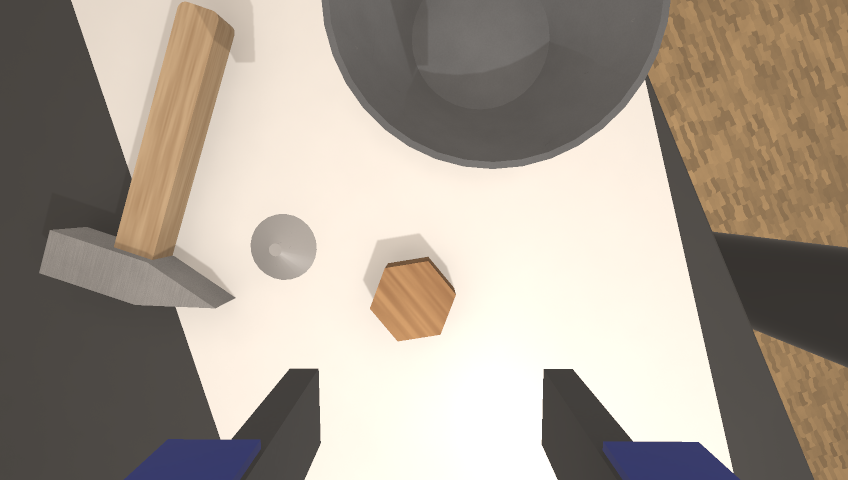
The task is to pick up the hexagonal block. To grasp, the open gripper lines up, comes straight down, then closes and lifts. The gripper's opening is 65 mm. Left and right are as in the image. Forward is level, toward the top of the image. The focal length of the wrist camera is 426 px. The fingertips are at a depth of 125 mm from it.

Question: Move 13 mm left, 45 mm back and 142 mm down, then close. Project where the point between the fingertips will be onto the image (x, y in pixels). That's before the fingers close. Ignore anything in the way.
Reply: (410, 365)

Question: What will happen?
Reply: The fingers miss it, and close on air.
